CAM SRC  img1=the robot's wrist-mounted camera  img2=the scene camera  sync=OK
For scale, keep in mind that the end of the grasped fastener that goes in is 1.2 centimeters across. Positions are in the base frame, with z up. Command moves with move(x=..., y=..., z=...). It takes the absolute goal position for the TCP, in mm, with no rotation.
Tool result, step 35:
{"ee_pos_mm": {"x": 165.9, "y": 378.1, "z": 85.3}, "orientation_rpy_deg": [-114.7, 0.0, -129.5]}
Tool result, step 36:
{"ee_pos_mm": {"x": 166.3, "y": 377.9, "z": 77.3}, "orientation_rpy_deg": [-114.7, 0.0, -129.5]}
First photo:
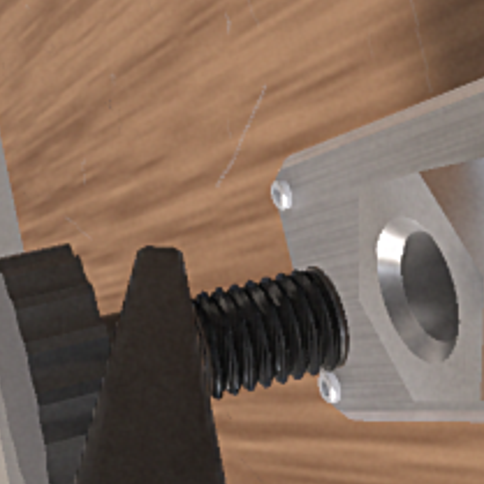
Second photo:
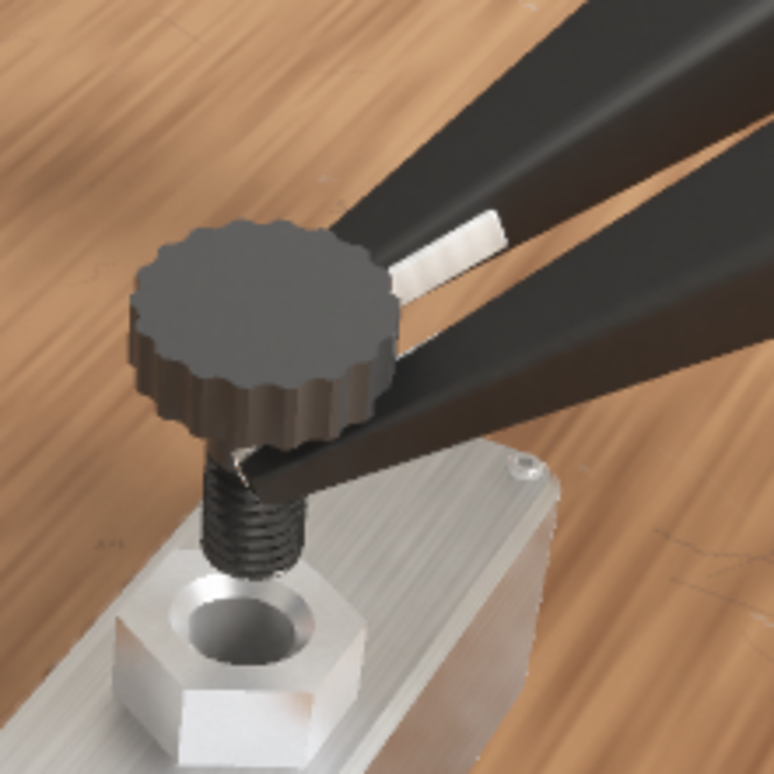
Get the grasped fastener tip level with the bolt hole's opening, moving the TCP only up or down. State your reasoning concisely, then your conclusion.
Now at {"x": 166.3, "y": 377.9, "z": 77.3}
Move by {"x": 0.0, "y": 0.0, "z": -11.4}
x: 166.3 + 0.0 = 166.3
y: 377.9 + 0.0 = 377.9
z: 77.3 - 11.4 = 65.9
So: move(x=166.3, y=377.9, z=65.9)
